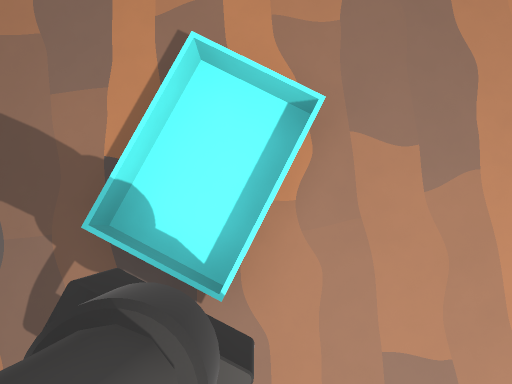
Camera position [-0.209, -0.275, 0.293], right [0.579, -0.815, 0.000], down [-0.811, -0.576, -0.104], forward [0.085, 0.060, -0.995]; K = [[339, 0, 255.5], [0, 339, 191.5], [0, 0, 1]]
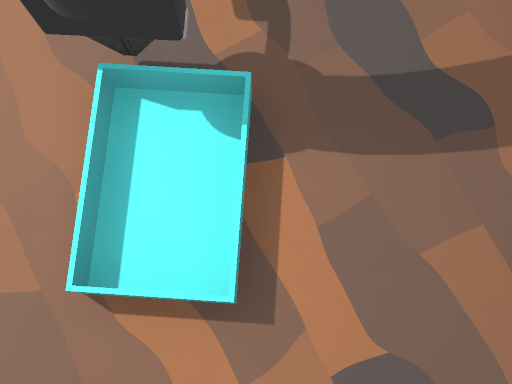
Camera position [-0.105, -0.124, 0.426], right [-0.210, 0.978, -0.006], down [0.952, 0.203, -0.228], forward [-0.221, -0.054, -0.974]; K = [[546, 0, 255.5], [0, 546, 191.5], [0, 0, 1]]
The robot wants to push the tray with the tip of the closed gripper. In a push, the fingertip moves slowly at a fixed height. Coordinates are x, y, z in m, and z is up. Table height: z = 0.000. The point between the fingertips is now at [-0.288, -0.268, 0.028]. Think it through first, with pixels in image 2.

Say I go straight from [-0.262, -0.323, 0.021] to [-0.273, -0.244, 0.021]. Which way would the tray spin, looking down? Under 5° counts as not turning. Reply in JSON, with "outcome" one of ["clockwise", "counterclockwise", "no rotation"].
Center of mass: [168, 185]
Path: [59, 71] to [157, 77]
Looking along the push, its line passes 0.086 m left of the center of mass.
Pushing on the left turns it clockwise.
Answer: {"outcome": "clockwise"}
